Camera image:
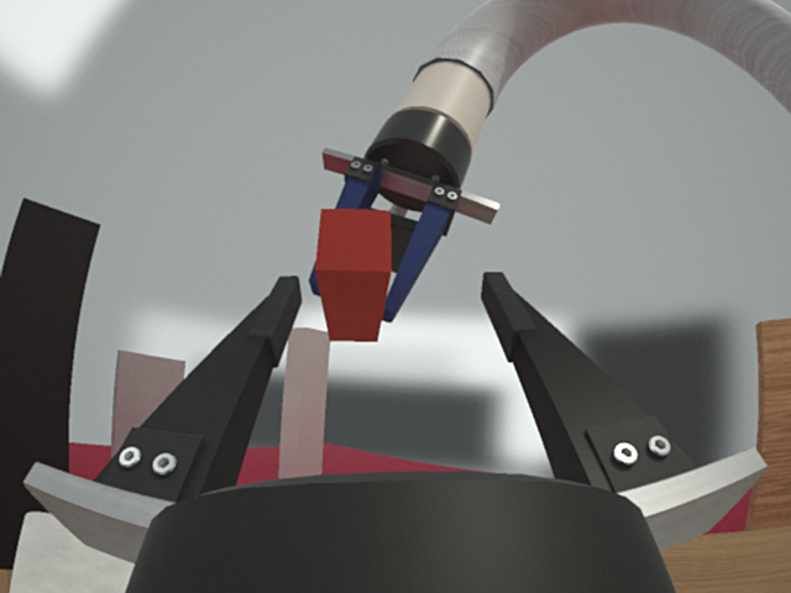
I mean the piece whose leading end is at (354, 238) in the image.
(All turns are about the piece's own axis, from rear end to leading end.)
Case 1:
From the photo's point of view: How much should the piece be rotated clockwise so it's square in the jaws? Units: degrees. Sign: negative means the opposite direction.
22
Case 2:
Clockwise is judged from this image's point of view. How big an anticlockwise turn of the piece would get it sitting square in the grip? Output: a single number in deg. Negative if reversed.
-22
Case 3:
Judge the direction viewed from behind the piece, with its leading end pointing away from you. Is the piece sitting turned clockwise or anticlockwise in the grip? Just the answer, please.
Clockwise
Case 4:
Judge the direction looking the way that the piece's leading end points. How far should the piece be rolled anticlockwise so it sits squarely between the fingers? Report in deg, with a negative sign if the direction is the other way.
22
